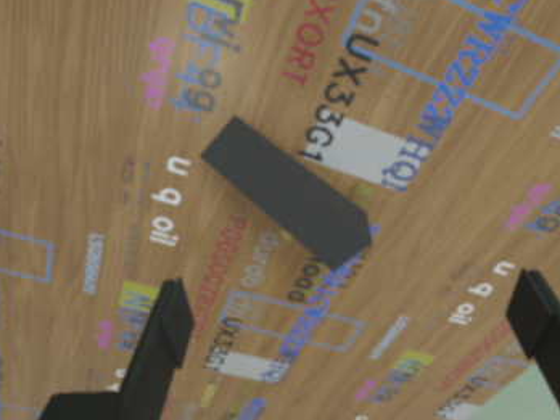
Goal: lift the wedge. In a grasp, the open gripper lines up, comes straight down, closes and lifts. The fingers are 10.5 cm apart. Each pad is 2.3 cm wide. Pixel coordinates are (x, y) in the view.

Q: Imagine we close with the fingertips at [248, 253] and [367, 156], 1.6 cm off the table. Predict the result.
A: It's held firmly, and lifts cleanly.
